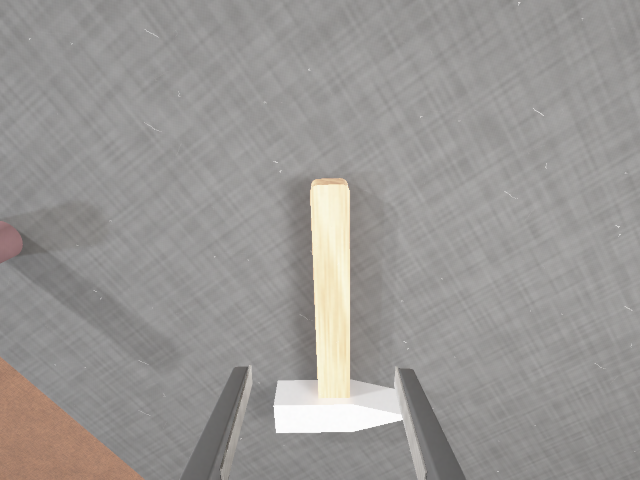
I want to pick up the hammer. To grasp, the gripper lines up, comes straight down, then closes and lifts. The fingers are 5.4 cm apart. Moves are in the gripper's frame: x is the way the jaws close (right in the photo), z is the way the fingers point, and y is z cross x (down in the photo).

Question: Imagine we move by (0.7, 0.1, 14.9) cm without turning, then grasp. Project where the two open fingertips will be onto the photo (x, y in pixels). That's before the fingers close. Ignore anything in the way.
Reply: (296, 240) and (367, 241)

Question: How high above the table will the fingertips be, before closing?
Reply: 2.6 cm

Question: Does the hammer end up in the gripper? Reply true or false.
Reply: false
